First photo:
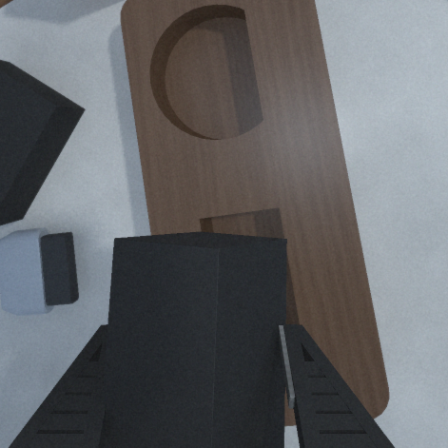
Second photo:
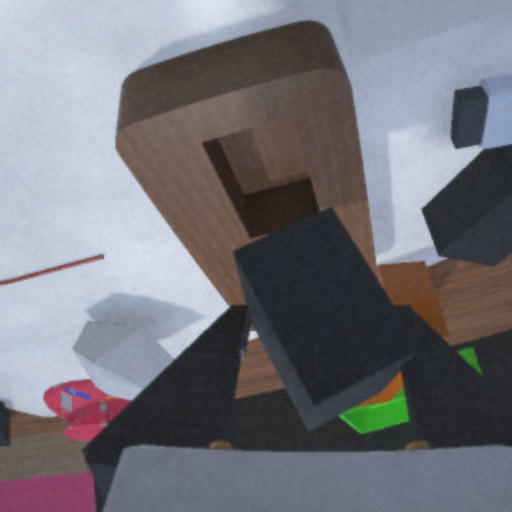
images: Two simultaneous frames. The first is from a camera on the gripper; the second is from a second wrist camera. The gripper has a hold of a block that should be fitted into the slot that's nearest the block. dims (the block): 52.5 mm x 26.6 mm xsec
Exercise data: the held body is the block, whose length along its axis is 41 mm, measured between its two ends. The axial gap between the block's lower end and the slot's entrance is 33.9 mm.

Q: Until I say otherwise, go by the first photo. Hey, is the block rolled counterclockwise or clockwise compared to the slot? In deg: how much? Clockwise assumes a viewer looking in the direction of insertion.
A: clockwise, 10 degrees
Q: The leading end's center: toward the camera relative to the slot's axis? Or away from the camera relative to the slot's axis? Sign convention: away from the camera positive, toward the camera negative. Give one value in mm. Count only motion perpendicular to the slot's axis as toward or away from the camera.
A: +1.4
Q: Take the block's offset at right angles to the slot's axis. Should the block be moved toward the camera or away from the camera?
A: toward the camera
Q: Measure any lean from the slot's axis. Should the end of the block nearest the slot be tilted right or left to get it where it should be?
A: left
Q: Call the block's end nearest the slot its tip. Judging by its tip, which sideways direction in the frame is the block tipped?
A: Right
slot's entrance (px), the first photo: (252, 294)
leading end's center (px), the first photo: (238, 335)
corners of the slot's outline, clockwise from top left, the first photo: (199, 218), (279, 207), (308, 375), (224, 382)
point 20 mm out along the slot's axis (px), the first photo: (245, 313)
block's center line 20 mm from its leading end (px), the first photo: (203, 352)
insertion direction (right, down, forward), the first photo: [0.19, 0.10, 0.98]
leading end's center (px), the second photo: (284, 272)
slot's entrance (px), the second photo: (268, 185)
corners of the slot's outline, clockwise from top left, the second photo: (201, 142), (293, 116), (322, 220), (250, 238)
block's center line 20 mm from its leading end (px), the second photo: (318, 331)
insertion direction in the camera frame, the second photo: [-0.19, -0.85, 0.49]
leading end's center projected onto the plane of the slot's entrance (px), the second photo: (268, 182)
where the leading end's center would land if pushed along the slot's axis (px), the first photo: (251, 299)
